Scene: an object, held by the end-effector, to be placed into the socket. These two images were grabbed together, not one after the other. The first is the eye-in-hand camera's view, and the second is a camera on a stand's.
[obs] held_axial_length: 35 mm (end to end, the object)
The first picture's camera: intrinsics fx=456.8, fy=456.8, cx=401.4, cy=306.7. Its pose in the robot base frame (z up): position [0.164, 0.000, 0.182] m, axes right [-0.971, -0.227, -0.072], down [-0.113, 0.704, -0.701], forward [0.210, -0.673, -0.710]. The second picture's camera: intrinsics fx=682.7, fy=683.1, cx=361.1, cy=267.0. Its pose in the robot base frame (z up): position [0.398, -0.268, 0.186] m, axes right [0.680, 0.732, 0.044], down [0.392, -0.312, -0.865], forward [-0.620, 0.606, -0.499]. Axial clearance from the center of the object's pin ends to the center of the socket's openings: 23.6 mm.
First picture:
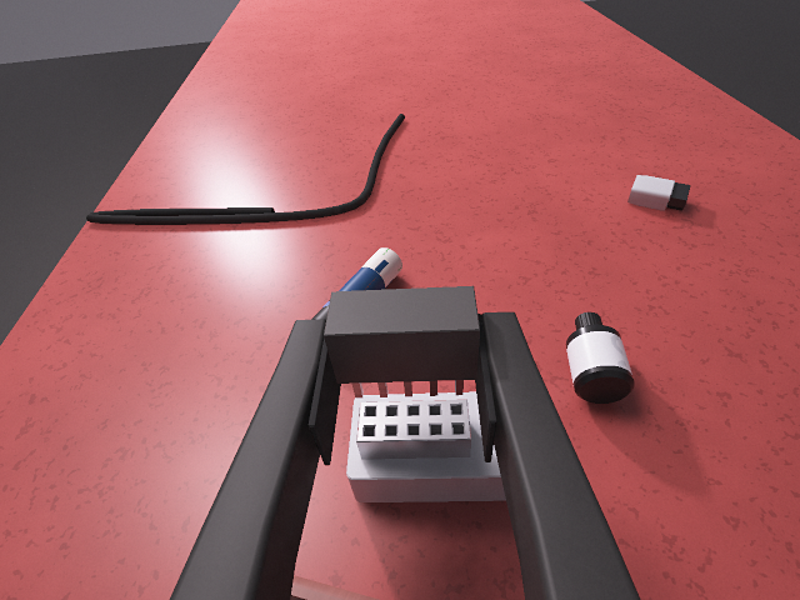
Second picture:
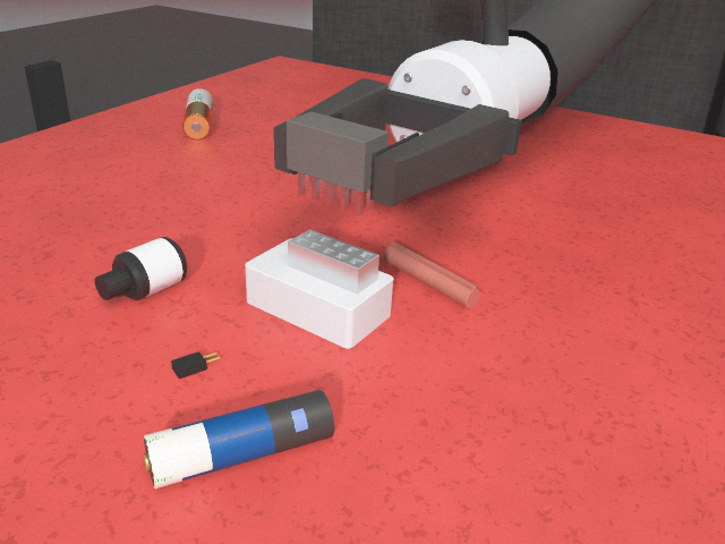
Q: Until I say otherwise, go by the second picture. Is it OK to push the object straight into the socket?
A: Yes. It's lined up and straight, so slide it straight in.
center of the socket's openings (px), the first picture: [413, 419]
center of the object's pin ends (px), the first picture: [409, 383]
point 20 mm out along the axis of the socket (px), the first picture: [410, 388]
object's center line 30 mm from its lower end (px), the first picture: [402, 320]
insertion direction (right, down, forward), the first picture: [0.07, 0.70, 0.71]
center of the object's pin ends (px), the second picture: [335, 200]
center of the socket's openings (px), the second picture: [332, 247]
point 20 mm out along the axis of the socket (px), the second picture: [333, 208]
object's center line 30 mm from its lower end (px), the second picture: [336, 136]
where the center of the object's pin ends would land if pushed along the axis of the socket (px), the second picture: [333, 247]
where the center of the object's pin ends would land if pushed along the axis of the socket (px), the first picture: [412, 421]
